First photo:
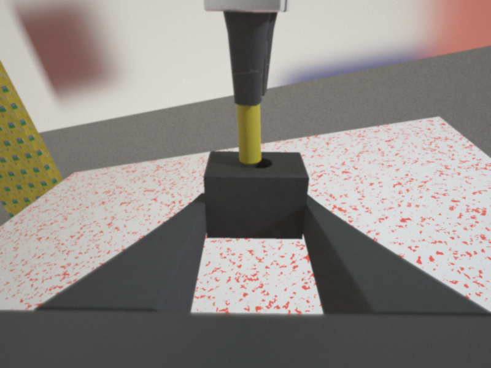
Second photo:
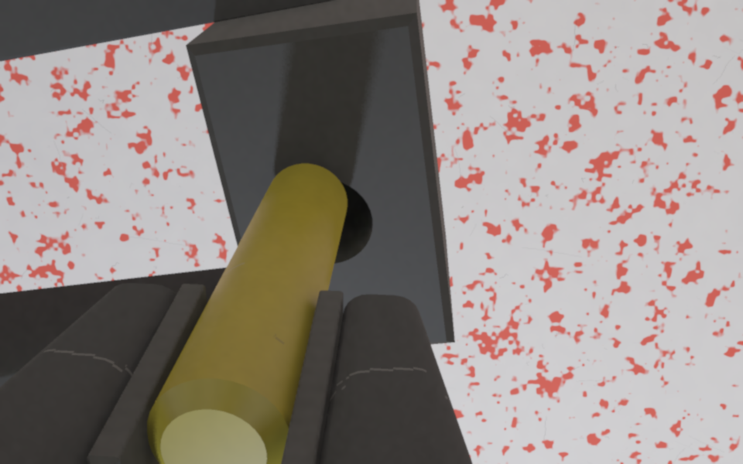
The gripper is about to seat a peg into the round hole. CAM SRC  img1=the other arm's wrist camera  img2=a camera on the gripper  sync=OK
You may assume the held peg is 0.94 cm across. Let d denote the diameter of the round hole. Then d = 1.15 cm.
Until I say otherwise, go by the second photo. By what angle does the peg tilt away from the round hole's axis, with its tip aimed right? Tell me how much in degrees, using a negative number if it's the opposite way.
1

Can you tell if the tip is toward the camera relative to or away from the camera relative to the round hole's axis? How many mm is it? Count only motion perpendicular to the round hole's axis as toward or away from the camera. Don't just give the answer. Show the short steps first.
The second photo: tip at [308, 197], round hole at [325, 222]
The first photo: tip at [250, 162], round hole at [259, 162]
Let g be the gap along the axis, d the offset away from the second photo's camera, and s the offset to the right in the second photo
s ≈ -2.8 mm
In the second photo it looks -2.4 mm out along the axis: 0.45 g + 0.89 d + 0.03 s = -2.4
In the first photo it looks 0.2 mm out along the axis: 0.91 g - 0.15 d + 0.38 s = 0.2
Solving: g = 0.9 mm, d = -3.1 mm
Answer: toward, 3.1 mm

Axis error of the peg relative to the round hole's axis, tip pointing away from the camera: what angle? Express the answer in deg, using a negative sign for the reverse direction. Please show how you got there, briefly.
Tip at [308, 197]
30 mm back along its center line: [258, 332]
If it were straight, that would be at [260, 348]
The difference has a component of 15.2 px toward the camera
At about 10.02 px/mm, that's 15.2 / 10.02 = 1.5 mm
Its rear end leans asin(1.5 / 30) = 3° that way, so its tip points away from the camera
Answer: 3
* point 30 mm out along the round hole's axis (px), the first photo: [261, 93]
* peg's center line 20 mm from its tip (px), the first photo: [248, 116]
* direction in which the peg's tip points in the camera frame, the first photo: [0.04, 0.88, 0.46]
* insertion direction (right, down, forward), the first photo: [-0.01, 0.88, 0.47]
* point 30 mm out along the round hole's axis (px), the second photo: [287, 378]
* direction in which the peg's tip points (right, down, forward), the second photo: [0.06, -0.40, 0.91]
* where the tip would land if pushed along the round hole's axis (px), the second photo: [309, 194]
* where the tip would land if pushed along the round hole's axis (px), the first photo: [250, 163]

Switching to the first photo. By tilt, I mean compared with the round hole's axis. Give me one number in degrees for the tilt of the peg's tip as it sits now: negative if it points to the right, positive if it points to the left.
-3°

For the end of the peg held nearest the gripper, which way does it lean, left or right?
left
